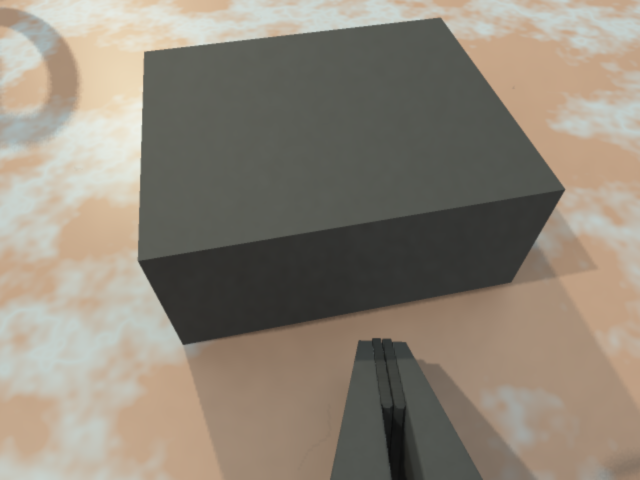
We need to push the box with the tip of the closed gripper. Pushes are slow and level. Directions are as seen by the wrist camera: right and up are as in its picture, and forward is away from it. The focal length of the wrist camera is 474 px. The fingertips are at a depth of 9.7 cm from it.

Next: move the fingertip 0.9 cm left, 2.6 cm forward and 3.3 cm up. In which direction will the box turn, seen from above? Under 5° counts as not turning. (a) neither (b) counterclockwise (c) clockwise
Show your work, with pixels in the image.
The push goes from [379, 372] to [331, 215].
In the image, it goes mostly up.
The center of mass is at [324, 165]. Projected to the push's height, it's at [324, 192].
The push's line passes through the center of mass.
Pushing up, through the center of mass, slides it with almost no turn.
Answer: a

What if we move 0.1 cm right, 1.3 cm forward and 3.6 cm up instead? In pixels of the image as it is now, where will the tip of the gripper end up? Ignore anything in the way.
[378, 202]
